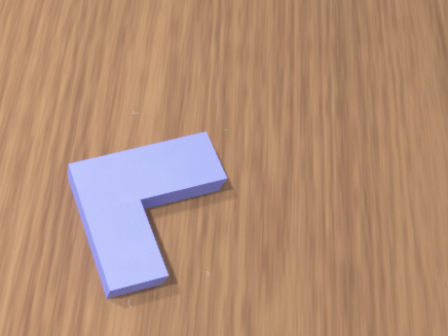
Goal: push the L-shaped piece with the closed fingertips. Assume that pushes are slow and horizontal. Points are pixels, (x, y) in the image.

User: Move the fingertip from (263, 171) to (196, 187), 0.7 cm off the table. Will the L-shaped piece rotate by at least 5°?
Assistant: No.
